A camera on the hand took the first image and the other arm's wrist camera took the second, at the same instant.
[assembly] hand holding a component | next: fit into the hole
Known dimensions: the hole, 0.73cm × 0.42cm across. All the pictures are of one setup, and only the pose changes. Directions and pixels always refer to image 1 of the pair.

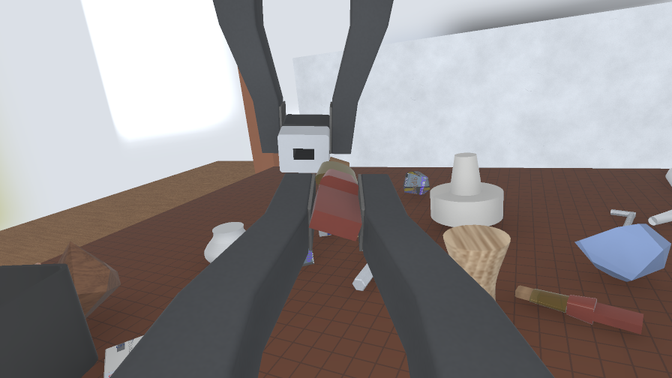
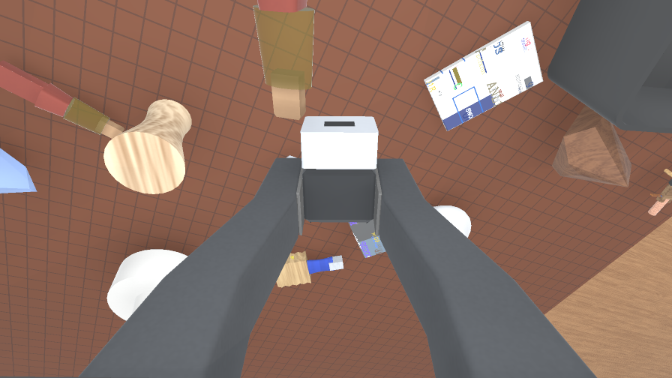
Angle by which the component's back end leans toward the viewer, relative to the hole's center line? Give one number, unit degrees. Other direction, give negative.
+11

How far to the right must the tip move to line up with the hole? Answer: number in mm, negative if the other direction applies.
-12.3

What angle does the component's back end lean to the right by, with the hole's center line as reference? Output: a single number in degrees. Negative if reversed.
-2
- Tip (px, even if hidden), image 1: (338, 163)
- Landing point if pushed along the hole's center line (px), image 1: (338, 162)

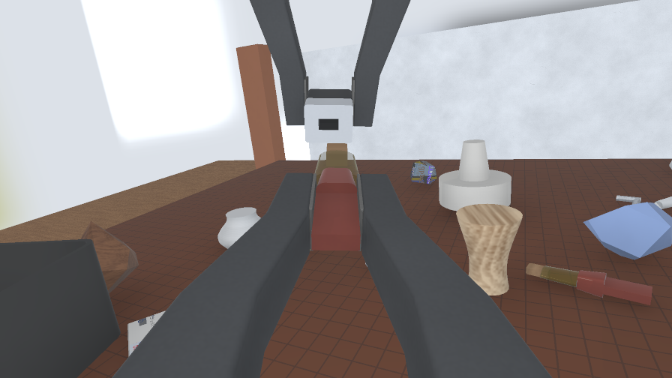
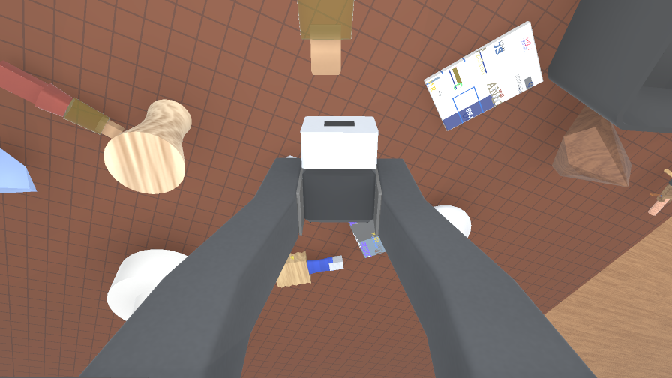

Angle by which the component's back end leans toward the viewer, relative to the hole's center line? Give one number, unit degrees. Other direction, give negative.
0

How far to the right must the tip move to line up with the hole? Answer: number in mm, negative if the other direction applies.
-3.3

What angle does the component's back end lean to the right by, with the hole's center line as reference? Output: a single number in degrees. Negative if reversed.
0
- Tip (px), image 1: (337, 147)
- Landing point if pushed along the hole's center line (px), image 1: (337, 136)

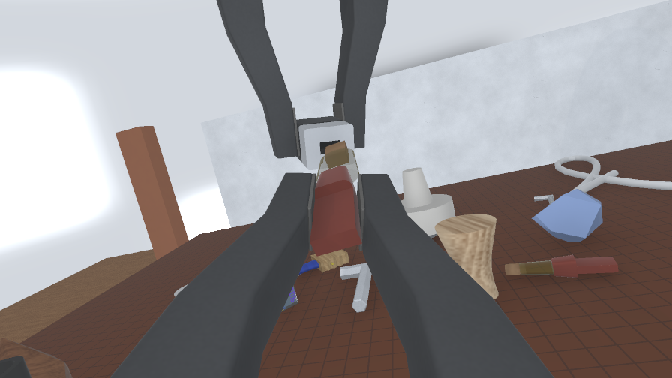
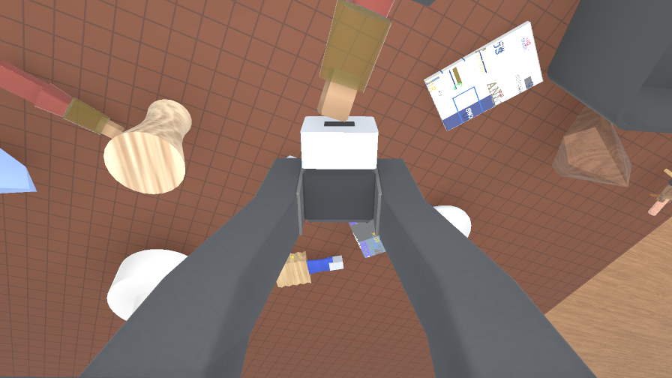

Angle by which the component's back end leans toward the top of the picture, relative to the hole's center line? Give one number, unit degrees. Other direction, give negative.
-10

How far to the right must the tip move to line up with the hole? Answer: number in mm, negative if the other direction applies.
-1.9

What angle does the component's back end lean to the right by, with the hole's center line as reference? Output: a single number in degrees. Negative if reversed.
-18
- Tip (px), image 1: (337, 147)
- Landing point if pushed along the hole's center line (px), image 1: (335, 146)

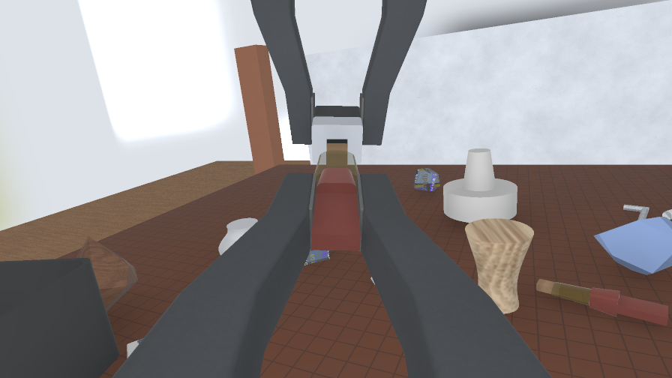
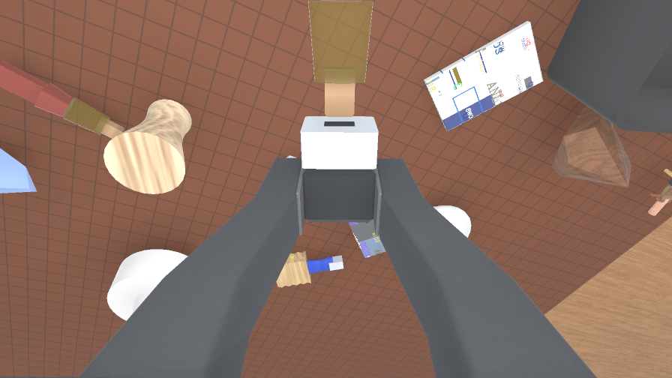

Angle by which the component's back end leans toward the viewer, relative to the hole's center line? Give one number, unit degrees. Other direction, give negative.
0

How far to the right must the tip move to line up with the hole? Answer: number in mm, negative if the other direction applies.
0.0

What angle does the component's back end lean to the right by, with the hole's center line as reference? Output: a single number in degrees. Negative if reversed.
0
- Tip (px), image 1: (337, 147)
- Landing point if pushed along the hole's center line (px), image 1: (337, 145)

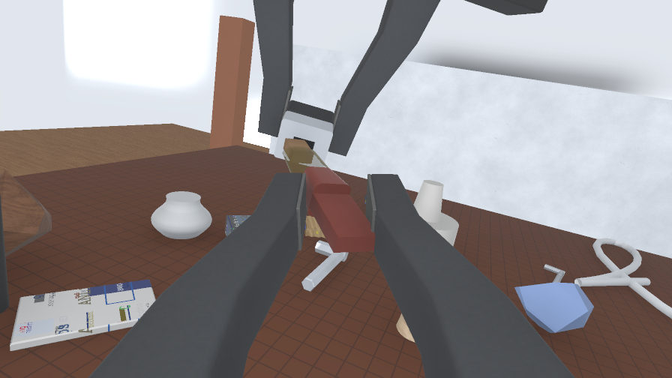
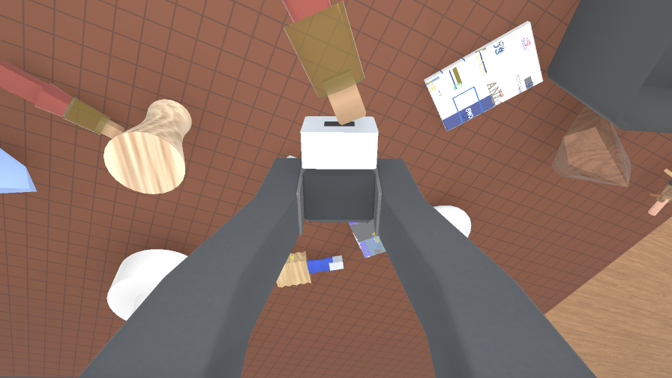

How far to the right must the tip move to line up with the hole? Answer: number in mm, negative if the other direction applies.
+3.2

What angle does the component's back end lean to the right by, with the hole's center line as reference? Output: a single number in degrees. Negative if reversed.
+22
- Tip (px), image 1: (293, 143)
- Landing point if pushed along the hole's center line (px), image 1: (293, 141)

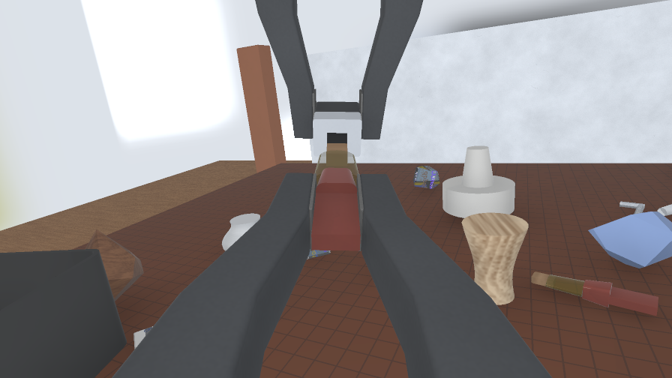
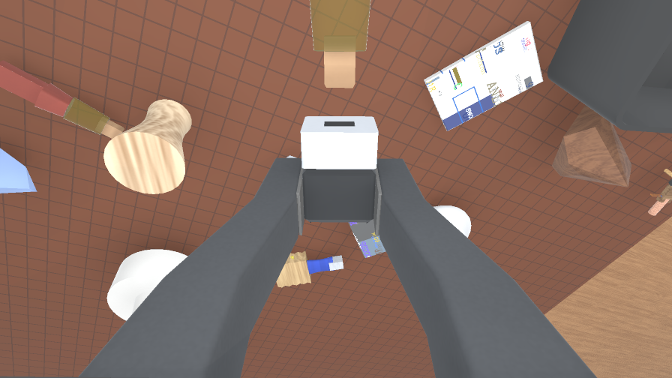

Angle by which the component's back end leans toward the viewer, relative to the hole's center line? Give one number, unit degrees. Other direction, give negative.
0

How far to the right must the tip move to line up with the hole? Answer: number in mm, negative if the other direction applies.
0.0

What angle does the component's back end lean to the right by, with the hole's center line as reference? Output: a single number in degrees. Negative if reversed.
0
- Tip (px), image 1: (337, 147)
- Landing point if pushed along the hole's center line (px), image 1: (337, 138)
